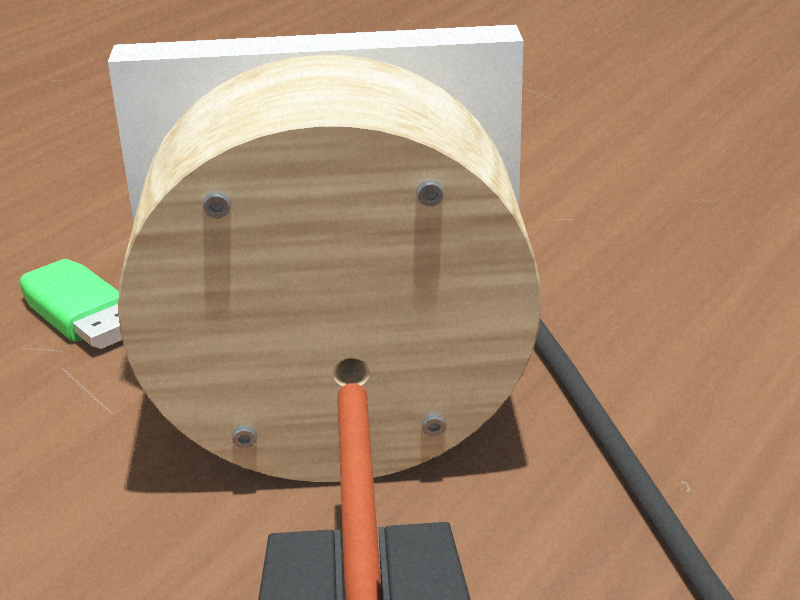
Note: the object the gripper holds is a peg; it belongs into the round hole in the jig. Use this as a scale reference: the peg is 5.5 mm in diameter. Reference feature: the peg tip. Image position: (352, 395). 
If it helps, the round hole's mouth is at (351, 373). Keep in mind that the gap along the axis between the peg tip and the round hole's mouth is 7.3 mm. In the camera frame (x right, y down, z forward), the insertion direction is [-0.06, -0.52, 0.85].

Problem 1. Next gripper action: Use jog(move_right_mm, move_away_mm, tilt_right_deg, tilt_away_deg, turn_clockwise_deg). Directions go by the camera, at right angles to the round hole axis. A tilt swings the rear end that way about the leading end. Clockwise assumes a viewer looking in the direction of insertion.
jog(0.1, 0.0, 0, 0, 0)
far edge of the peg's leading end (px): (352, 407)
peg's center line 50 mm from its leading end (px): (362, 589)
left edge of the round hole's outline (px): (336, 373)
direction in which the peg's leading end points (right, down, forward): [-0.06, -0.52, 0.85]
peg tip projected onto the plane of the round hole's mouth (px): (350, 373)
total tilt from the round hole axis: 0°
